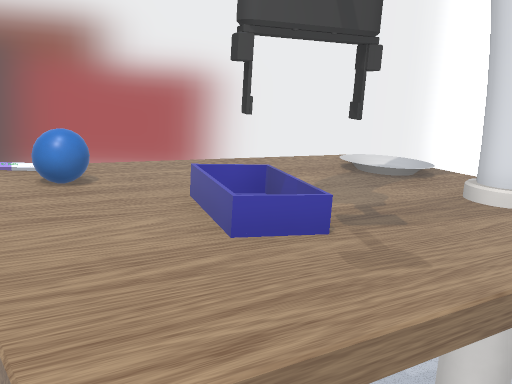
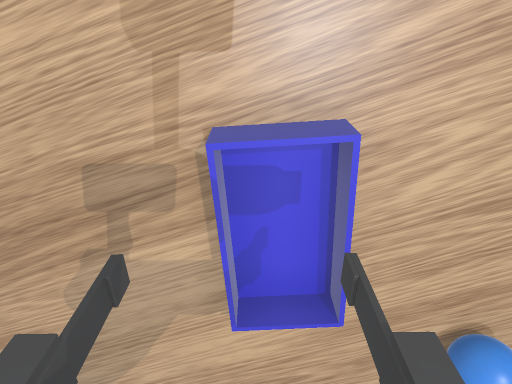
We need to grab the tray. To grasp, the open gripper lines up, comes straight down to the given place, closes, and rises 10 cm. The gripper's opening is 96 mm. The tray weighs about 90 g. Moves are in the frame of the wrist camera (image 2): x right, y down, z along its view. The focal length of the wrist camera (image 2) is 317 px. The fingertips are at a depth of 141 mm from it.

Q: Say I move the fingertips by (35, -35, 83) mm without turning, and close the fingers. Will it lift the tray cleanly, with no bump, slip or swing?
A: No.

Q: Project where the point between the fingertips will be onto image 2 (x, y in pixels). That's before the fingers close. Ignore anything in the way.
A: (291, 190)

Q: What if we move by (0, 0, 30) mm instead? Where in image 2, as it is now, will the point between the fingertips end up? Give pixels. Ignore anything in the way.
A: (238, 254)

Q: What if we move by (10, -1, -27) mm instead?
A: (257, 282)

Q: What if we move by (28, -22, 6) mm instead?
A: (295, 217)

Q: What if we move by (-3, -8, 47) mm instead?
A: (234, 234)

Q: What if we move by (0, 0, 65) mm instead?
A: (241, 243)

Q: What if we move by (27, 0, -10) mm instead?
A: (298, 273)

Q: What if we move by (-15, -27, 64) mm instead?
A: (217, 202)

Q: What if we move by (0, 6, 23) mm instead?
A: (237, 268)
